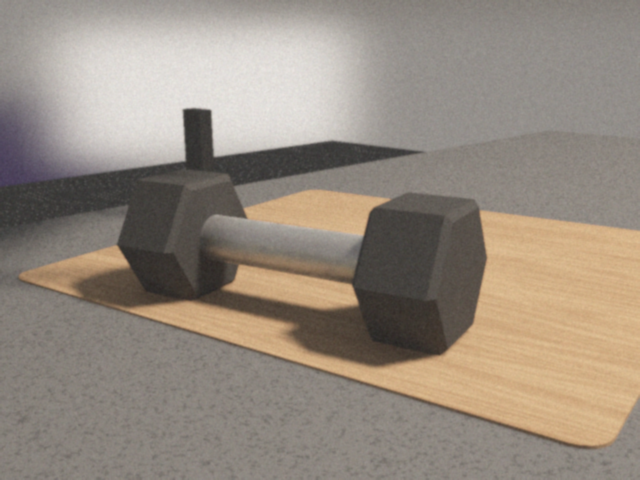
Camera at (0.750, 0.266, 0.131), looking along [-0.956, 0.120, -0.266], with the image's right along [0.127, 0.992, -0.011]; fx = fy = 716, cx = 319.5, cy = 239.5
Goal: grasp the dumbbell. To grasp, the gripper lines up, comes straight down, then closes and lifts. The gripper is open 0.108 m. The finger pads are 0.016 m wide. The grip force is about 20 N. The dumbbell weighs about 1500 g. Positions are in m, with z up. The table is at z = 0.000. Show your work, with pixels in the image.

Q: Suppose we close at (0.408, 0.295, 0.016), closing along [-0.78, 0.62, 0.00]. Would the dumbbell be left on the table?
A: Open fingertips: (225, 312) and (345, 251)
Their height above the table: 0.016 m
Way in: clear.
The fingers overlap it by 0.027 m from their tips.
Width at the pads: 0.023 m
Once gripped, the pads press on it head-on.
Weight: about 1500 g
Center of mass: (293, 249), 0.001 m horizontally from the middle of where it's gripped
The pads can hold that.
Answer: No
